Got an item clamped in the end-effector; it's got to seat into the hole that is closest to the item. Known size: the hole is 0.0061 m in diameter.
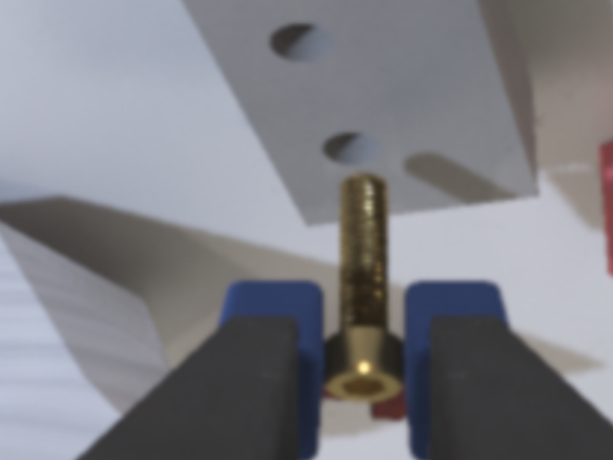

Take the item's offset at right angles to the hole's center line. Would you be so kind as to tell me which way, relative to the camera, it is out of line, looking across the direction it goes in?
Toward the camera

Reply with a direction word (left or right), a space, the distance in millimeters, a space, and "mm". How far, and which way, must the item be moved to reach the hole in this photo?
left 1.2 mm
